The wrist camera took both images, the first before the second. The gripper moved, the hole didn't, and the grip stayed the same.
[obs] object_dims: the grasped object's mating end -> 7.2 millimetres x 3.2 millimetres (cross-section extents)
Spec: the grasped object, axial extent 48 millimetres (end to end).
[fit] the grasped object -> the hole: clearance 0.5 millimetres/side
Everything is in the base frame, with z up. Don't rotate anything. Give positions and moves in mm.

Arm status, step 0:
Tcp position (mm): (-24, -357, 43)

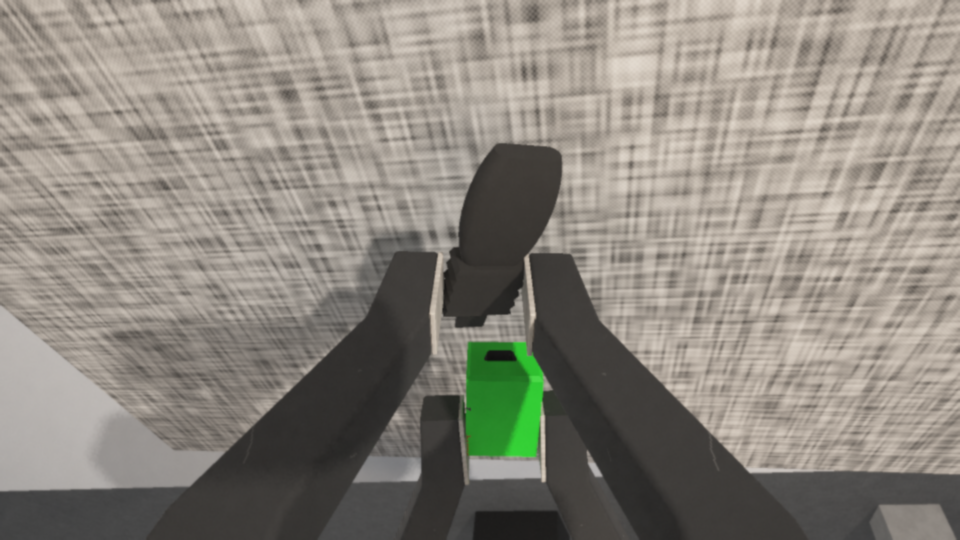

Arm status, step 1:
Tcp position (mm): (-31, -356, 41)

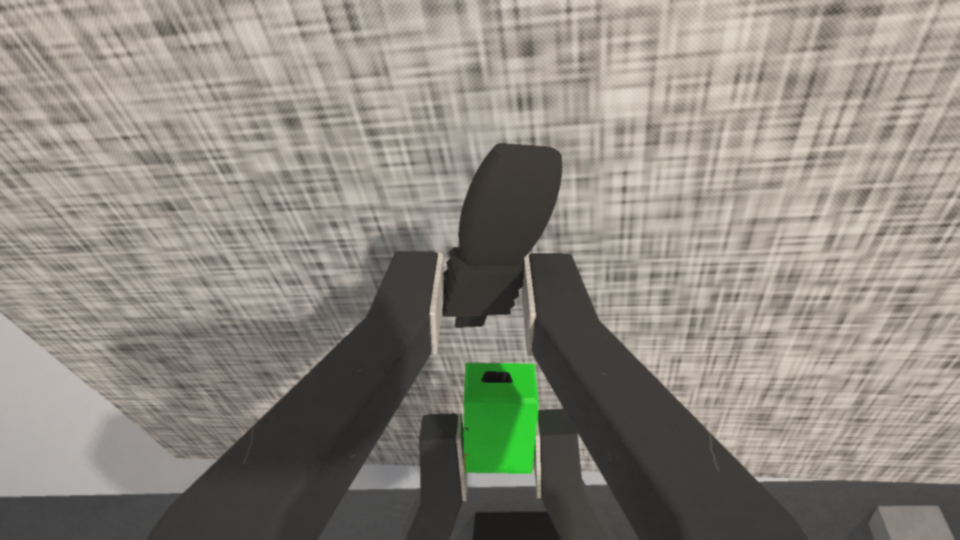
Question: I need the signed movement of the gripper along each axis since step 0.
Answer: (-7, 1, -2)

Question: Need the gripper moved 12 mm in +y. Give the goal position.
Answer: (-31, -344, 41)
